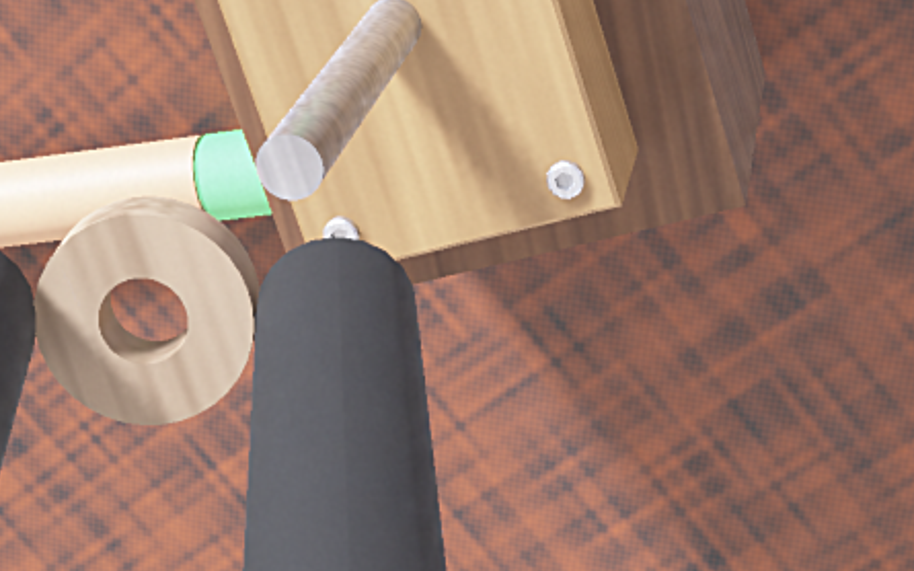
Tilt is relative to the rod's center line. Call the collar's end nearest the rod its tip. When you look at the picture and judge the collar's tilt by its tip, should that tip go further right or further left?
The tip should go further right.
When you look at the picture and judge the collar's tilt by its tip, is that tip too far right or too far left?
The tip is too far left.
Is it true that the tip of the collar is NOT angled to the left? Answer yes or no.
no
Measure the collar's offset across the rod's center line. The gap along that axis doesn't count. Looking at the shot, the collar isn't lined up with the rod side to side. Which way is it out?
Left
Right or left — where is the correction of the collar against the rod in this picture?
Right
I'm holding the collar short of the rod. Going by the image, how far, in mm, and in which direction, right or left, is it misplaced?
4.4 mm, left
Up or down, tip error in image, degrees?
Down 5°
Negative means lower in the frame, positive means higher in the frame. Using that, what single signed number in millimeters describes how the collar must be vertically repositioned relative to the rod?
+1.6 mm
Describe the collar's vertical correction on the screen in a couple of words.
Move it up
